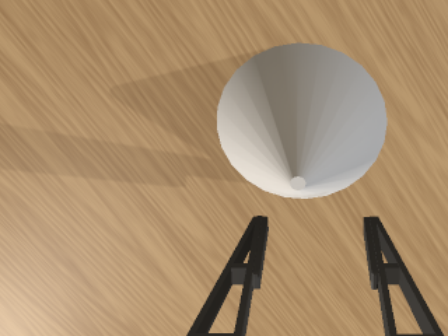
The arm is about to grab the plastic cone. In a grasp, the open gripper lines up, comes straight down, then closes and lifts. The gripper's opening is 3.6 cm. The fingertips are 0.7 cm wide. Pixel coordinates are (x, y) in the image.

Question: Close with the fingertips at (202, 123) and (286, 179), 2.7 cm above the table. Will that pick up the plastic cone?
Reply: No
